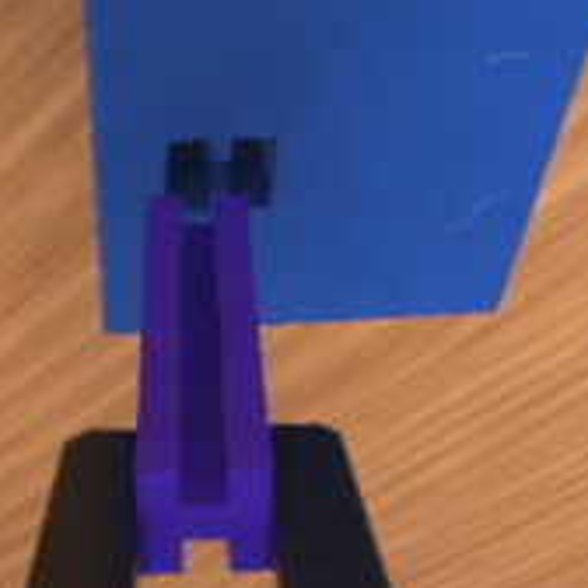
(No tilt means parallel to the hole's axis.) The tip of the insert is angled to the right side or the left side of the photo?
It is angled to the right side.
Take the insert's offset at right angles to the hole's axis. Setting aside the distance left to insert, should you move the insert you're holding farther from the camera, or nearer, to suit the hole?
Nearer
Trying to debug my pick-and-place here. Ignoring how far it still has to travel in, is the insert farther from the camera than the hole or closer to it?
Farther
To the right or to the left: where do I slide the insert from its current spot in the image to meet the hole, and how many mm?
To the right, 2.5 mm
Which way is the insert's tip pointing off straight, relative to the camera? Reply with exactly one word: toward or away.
away
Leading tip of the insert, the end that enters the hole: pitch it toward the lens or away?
Toward the lens
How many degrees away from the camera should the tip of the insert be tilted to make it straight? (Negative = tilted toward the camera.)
-21.0°
